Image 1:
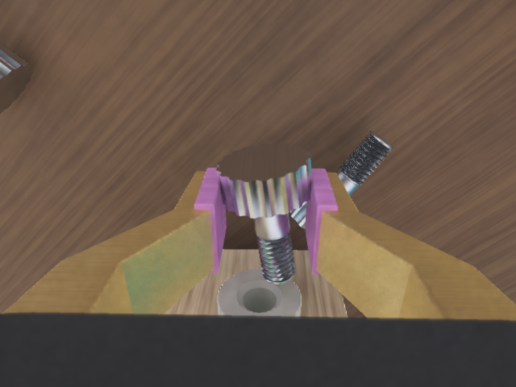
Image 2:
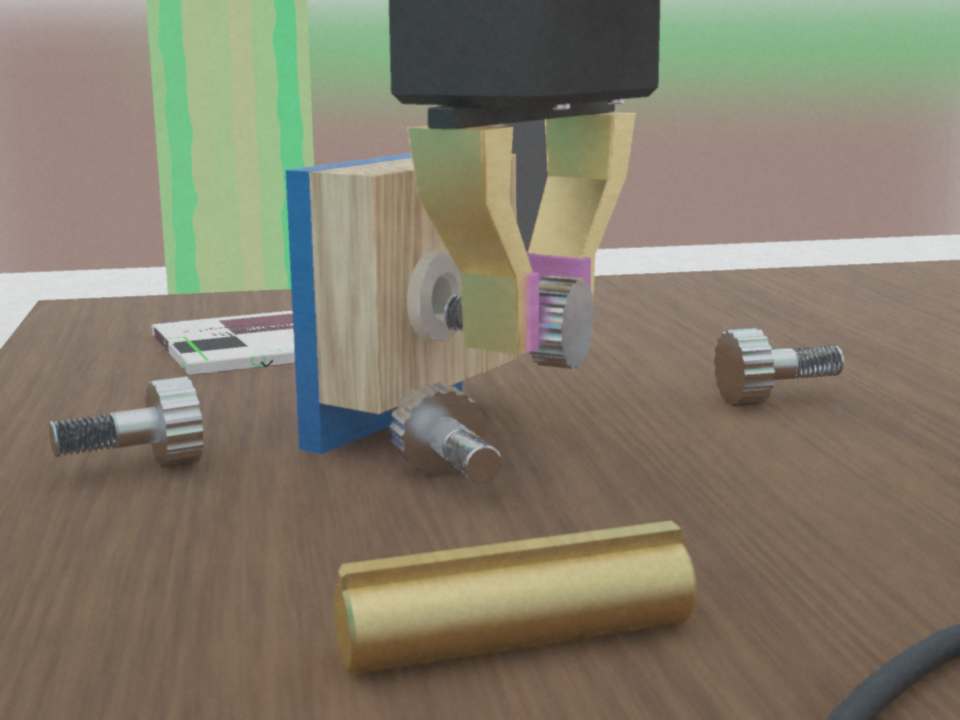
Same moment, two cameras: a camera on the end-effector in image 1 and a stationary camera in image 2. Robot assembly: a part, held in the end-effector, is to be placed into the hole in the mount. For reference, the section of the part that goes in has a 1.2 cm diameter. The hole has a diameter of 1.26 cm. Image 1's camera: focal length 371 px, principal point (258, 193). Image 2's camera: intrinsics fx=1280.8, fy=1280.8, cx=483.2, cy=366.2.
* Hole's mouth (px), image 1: (259, 295)
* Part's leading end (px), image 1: (279, 274)
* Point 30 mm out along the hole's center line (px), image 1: (259, 225)
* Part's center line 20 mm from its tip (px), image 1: (272, 227)
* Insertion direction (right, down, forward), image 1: [0.00, 0.88, 0.47]
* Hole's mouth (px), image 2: (445, 296)
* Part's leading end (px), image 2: (451, 312)
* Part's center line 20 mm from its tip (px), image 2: (506, 317)
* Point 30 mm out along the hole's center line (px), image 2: (521, 305)
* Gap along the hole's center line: 7 mm
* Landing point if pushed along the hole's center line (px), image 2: (433, 310)
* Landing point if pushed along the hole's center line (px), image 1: (278, 289)
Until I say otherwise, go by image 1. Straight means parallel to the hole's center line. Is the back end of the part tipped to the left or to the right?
left
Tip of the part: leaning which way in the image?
Right
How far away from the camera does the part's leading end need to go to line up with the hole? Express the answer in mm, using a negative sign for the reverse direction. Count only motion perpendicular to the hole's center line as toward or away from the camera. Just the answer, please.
-3
